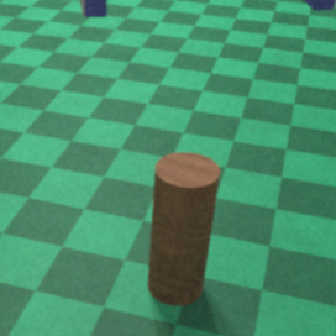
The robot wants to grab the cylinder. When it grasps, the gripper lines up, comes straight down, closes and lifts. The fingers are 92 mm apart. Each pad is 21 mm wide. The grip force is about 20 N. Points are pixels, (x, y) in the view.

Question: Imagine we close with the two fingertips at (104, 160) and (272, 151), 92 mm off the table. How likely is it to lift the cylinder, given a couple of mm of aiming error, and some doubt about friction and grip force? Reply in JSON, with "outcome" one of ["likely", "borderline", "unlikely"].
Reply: {"outcome": "unlikely"}
